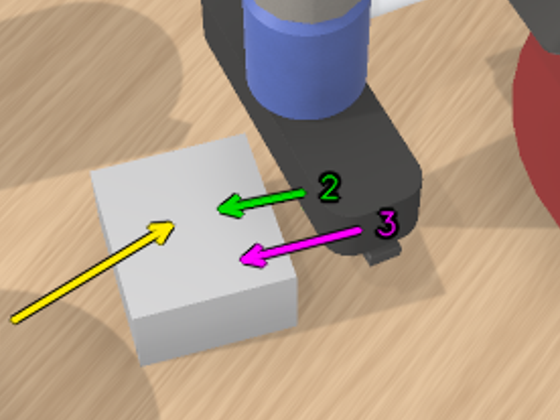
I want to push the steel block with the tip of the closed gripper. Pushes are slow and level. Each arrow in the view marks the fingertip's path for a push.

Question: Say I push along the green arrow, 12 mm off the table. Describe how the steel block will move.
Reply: It slides, and turns counterclockwise by about 15° (seen from above).
